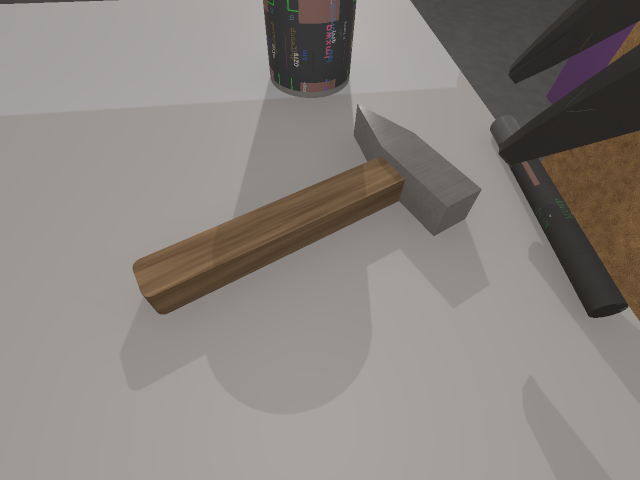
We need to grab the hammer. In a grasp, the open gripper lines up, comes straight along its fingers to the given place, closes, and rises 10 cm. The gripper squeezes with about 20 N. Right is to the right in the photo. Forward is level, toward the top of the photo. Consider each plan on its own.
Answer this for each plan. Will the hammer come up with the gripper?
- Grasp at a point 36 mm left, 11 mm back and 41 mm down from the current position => Yes
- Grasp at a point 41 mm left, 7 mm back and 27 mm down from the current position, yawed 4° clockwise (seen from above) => No
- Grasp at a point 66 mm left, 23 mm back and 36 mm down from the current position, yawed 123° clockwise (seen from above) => Yes
